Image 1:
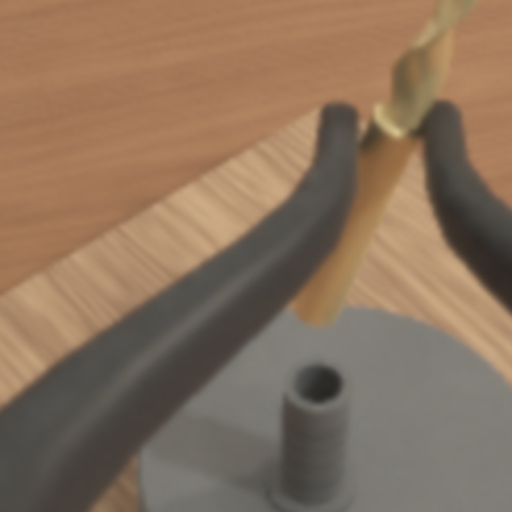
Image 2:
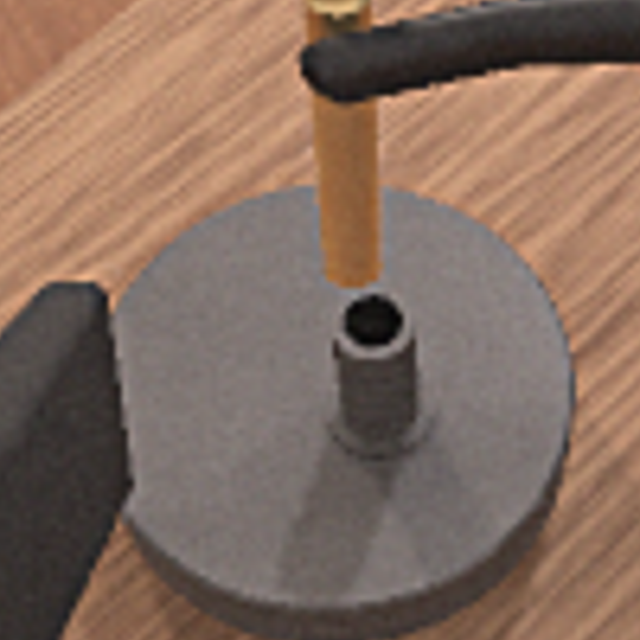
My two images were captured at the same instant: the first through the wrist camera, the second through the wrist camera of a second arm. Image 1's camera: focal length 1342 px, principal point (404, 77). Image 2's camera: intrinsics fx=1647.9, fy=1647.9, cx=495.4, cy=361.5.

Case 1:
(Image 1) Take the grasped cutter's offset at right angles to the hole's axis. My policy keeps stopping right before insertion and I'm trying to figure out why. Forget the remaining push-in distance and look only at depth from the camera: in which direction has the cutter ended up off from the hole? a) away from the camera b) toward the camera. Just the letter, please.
a
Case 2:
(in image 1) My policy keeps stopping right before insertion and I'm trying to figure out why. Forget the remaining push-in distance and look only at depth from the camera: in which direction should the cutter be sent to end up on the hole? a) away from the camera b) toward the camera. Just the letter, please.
b
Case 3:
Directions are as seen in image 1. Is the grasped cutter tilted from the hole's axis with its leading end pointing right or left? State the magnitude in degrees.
left, 14.4 degrees
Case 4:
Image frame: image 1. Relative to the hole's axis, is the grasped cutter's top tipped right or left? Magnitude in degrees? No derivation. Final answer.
right, 14.4 degrees
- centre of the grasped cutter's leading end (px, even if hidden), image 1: (314, 312)
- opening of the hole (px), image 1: (318, 383)
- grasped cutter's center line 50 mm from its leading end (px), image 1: (445, 14)
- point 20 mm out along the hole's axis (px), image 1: (324, 278)
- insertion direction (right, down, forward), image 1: [-0.08, 0.80, 0.60]
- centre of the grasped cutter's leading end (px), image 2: (353, 272)
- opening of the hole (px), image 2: (372, 321)
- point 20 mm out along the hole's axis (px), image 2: (364, 222)
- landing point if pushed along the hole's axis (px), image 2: (359, 330)
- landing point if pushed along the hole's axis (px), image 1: (310, 374)
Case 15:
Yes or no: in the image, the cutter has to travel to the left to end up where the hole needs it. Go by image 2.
No
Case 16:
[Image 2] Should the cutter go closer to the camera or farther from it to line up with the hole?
Farther
